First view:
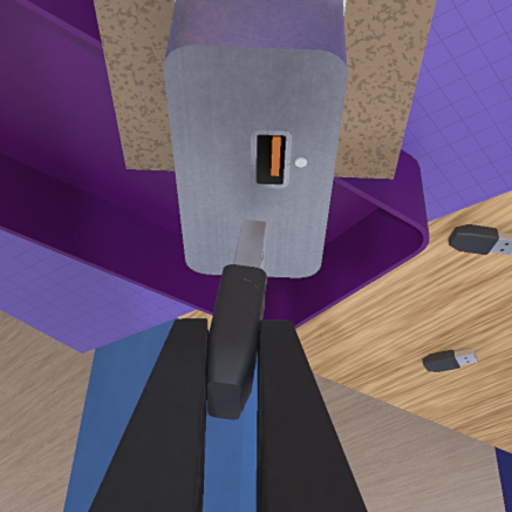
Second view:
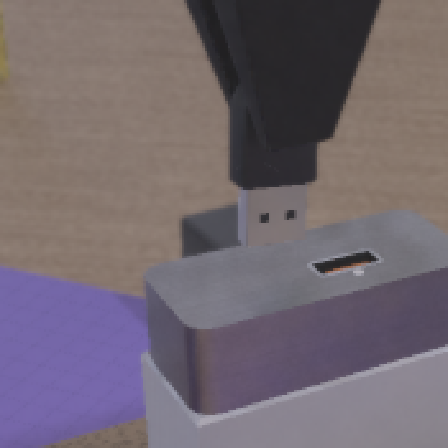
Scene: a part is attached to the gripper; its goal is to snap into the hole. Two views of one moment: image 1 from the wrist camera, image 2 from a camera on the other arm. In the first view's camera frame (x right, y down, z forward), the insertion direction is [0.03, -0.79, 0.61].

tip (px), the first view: [253, 242]
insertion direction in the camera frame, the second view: [-0.06, 0.90, 0.44]
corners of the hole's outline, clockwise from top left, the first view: [256, 134], [286, 135], [283, 184], [255, 183]

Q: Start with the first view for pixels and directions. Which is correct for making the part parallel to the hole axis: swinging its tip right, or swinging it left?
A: left
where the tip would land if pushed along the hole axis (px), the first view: [255, 211]
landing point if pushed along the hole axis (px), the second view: [273, 273]
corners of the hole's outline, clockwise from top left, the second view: [311, 264], [367, 250], [379, 260], [322, 275]

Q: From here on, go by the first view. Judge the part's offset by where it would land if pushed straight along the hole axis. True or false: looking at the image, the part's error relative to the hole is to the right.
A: False

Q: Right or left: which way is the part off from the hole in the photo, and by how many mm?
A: Left, 2.4 mm

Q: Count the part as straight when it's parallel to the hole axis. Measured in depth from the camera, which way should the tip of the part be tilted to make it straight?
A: Toward the camera
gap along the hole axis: 7.2 mm
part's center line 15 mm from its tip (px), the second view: [273, 166]

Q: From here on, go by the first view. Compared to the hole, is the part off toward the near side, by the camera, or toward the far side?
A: Toward the far side, 14.2 mm.

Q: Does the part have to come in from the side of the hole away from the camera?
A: Yes
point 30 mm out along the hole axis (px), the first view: [265, 308]
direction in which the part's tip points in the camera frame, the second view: [-0.08, 0.95, 0.31]
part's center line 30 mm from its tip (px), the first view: [227, 384]
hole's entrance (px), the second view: [345, 262]
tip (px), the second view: [272, 240]
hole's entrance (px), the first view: [270, 160]
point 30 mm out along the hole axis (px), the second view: [344, 123]

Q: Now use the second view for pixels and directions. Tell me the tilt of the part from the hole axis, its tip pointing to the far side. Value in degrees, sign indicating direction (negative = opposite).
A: -7.5
